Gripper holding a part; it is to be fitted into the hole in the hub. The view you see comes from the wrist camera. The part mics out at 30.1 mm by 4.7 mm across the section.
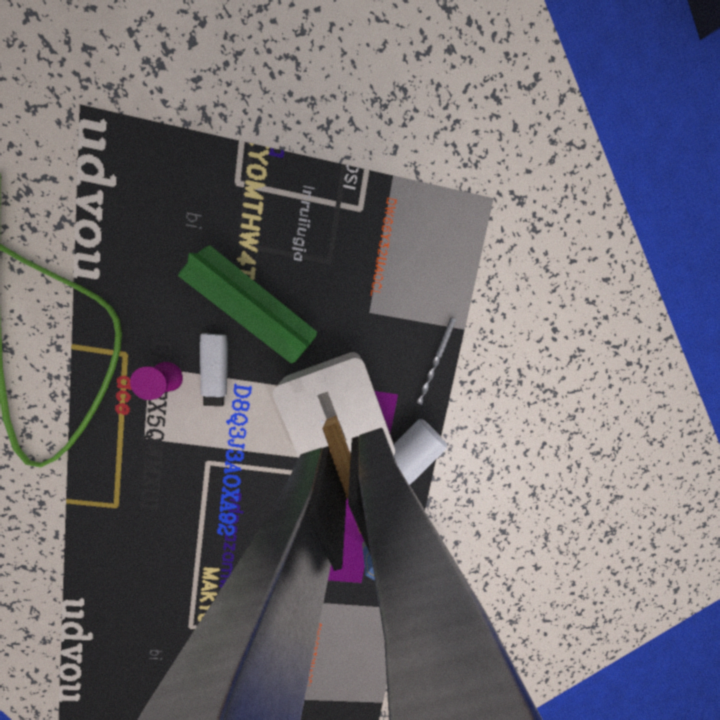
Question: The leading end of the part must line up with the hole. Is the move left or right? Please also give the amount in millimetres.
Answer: 6 mm left

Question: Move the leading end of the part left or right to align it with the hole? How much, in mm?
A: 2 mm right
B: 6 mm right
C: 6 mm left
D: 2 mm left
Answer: C

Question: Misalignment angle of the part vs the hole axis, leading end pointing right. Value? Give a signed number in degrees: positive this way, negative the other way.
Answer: -1

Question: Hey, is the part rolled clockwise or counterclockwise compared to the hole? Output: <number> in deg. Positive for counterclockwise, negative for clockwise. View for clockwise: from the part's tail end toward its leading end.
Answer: 0

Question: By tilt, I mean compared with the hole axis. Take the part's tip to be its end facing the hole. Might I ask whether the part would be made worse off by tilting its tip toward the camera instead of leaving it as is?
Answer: No
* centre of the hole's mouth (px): x=331, y=418
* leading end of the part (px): x=343, y=450
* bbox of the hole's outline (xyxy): [317, 391, 346, 443]
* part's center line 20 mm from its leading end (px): x=345, y=459
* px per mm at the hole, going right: 1.7
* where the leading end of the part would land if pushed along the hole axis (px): x=342, y=415
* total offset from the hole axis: 6 mm
